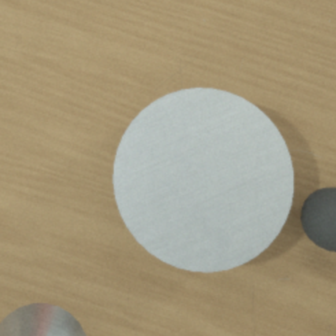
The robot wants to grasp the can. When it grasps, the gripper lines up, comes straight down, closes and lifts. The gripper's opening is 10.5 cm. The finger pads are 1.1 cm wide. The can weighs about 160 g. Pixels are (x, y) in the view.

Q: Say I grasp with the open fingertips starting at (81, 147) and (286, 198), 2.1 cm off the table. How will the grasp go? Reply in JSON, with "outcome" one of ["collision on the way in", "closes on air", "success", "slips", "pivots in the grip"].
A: {"outcome": "success"}
